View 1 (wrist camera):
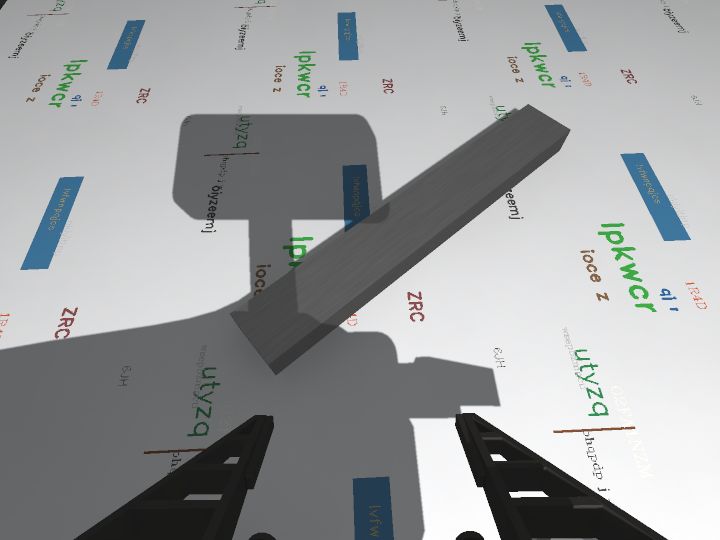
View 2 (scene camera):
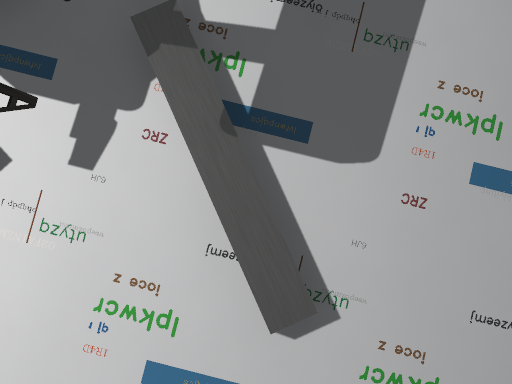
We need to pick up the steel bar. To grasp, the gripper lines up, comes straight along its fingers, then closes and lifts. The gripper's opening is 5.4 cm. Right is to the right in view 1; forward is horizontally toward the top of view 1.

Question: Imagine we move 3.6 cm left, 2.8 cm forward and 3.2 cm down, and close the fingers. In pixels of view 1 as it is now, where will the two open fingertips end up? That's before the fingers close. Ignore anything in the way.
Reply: (207, 363) and (342, 362)

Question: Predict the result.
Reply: A finger catches its edge, and pushes it aside.

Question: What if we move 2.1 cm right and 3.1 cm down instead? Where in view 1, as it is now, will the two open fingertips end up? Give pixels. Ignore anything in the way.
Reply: (347, 437) and (496, 435)

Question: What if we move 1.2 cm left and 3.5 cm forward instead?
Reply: (248, 313) and (406, 312)
